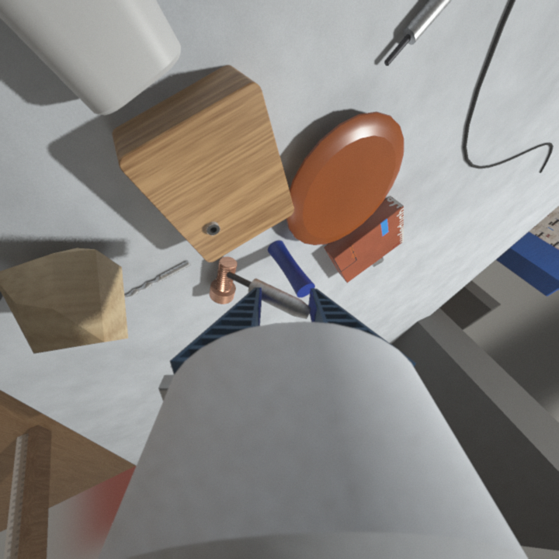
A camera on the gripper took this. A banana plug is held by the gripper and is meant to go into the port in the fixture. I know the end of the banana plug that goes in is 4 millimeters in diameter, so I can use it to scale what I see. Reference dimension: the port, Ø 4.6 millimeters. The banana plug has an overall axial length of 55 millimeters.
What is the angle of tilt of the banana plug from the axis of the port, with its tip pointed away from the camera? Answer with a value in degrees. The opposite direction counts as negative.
-8.0
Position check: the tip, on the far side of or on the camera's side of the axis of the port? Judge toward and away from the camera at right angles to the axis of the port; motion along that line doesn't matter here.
far side
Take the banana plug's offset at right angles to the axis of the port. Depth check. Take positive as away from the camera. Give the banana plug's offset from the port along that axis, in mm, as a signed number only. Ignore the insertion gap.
+10.8
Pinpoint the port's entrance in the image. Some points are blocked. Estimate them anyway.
(213,229)
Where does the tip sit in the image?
(227,273)
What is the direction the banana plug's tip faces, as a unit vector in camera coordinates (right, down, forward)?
[-0.88, -0.41, 0.25]
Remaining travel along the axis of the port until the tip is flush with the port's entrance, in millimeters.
28.6 mm
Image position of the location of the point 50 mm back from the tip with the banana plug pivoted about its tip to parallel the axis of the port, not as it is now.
(261,343)
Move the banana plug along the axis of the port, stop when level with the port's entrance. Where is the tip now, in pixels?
(213,244)
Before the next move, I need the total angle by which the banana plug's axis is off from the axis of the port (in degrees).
34.4°
